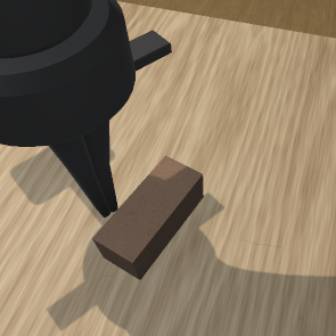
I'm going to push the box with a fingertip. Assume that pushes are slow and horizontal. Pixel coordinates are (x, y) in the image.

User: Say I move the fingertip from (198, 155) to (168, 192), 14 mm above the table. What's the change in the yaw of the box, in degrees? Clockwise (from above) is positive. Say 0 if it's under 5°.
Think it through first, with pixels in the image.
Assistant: In the image, it goes mostly down.
The center of mass is at (153, 215).
The push's line passes through the center of mass.
Pushing down, through the center of mass, slides it with almost no turn.
Answer: 0
